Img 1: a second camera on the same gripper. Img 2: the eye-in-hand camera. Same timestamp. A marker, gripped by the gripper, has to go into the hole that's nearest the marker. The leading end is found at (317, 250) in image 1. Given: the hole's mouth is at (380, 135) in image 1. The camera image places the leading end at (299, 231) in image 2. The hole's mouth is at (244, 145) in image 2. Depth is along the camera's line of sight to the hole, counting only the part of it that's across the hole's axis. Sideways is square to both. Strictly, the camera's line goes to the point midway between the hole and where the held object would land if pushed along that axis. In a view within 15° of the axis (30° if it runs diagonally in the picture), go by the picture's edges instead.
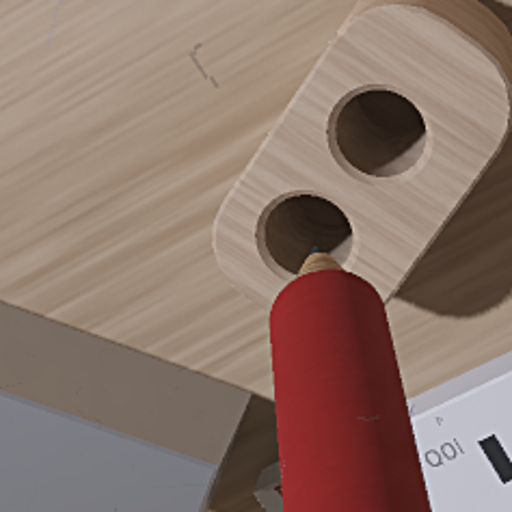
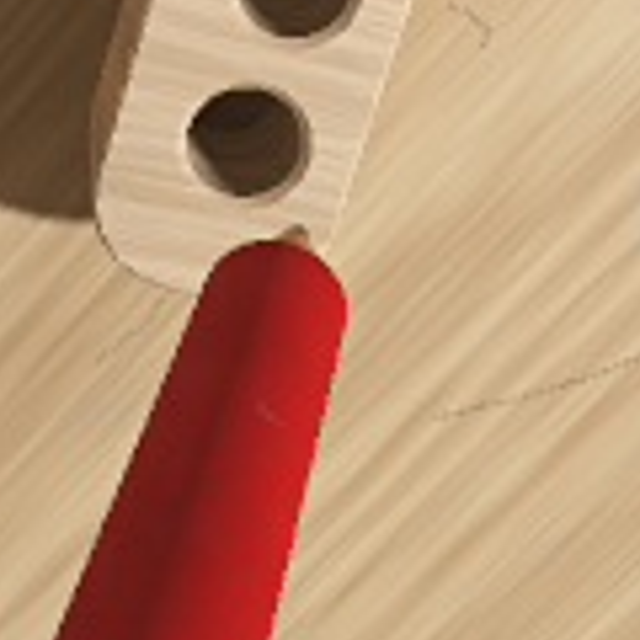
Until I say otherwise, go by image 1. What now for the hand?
Swing the marker's tail end 13° to the left, pivoting on its leading end. Move the marker 2 mm to the right and 5 mm nearer to the camera. Then guide it straight in.
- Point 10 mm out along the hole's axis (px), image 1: (372, 155)
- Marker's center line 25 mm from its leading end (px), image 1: (332, 345)
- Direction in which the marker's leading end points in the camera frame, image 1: [-0.24, -0.45, 0.86]
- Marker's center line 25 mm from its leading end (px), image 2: (265, 334)
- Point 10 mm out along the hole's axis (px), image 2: (252, 174)
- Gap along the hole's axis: 39 mm
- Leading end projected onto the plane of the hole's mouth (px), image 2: (262, 108)
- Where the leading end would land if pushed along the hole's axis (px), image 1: (358, 158)
